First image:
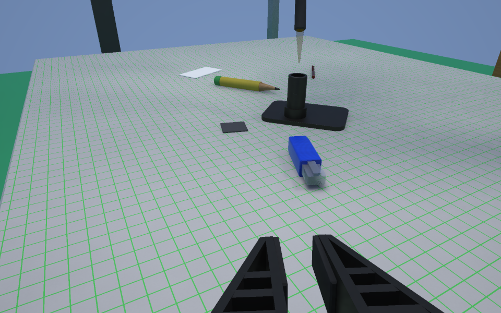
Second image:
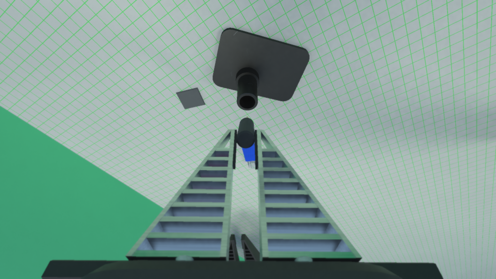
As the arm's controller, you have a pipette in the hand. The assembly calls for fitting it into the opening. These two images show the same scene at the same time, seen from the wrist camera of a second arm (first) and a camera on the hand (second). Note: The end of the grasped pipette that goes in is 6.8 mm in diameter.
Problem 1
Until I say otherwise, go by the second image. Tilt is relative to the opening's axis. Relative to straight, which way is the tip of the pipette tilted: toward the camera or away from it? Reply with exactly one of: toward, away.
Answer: away

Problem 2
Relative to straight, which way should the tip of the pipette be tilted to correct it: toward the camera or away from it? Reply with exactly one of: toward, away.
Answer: toward

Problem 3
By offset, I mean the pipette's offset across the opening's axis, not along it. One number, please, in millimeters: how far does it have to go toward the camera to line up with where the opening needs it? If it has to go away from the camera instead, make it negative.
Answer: +5 mm

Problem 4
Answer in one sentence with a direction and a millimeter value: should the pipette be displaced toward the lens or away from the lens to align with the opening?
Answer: It should be displaced 5 mm toward the lens.
